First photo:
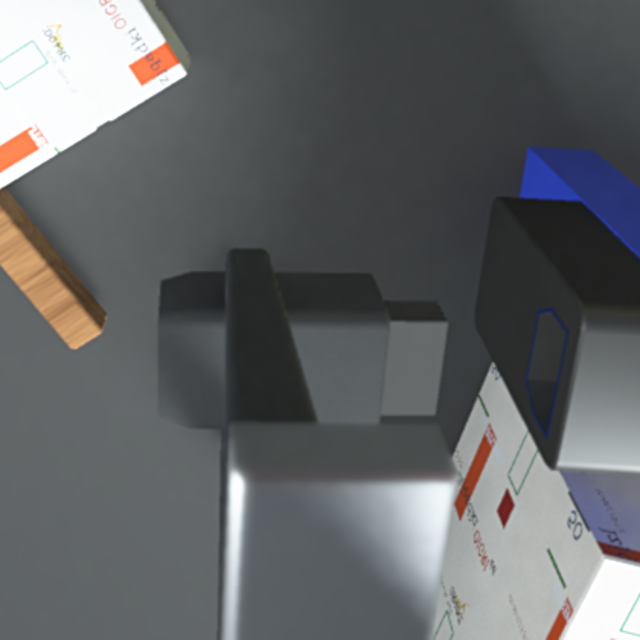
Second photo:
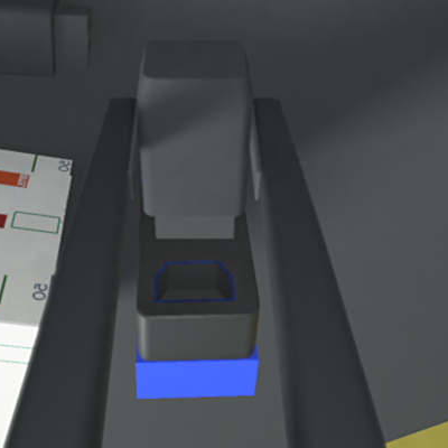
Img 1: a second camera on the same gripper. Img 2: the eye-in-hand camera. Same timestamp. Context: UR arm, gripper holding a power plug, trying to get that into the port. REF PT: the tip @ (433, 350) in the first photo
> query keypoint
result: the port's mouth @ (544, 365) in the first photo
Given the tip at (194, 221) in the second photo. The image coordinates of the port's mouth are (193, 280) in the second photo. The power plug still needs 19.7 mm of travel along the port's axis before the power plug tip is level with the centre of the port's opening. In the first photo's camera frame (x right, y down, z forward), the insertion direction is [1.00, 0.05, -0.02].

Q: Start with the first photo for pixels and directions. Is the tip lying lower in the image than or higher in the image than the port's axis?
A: Higher
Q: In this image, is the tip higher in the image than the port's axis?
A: Yes
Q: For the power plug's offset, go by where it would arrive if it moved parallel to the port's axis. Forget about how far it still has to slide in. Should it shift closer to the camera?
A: Yes
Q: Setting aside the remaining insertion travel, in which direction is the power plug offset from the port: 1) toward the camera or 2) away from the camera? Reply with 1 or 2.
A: 2
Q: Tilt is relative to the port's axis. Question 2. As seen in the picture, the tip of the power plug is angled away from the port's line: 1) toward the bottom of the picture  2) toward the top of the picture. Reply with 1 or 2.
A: 2
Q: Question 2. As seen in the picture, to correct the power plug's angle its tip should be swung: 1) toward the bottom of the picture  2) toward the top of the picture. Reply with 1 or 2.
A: 1
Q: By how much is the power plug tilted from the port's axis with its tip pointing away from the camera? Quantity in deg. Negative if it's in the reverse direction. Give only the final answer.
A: 2
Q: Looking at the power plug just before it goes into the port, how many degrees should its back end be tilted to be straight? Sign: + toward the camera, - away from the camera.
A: -2°
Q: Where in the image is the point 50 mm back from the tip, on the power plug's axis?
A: (166, 348)
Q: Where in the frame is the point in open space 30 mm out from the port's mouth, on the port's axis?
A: (380, 355)
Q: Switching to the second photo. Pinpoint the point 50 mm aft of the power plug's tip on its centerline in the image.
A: (194, 63)
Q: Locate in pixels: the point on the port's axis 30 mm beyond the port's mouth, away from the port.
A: (196, 199)
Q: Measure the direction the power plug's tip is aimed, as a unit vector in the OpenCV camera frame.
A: [0.00, 0.81, 0.59]
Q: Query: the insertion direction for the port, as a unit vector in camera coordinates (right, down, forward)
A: [-0.02, 0.84, 0.55]
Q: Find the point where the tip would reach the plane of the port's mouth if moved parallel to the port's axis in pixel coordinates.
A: (193, 272)
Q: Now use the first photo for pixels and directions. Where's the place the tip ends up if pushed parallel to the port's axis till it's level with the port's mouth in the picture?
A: (539, 357)
